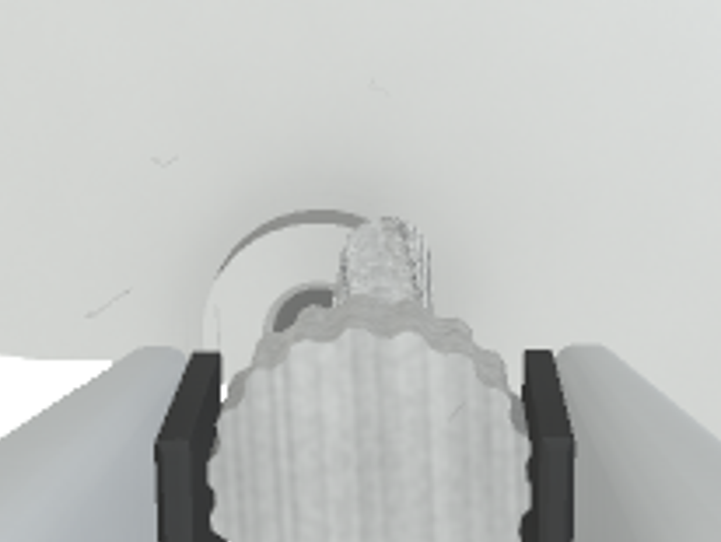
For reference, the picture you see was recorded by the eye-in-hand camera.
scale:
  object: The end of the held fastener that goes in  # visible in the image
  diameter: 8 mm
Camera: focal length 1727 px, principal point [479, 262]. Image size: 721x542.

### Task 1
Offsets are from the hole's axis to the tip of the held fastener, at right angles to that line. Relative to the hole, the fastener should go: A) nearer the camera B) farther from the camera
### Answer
B
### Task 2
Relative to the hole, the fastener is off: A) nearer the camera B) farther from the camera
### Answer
A
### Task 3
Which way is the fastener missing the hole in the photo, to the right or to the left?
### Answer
It's missing it to the right.
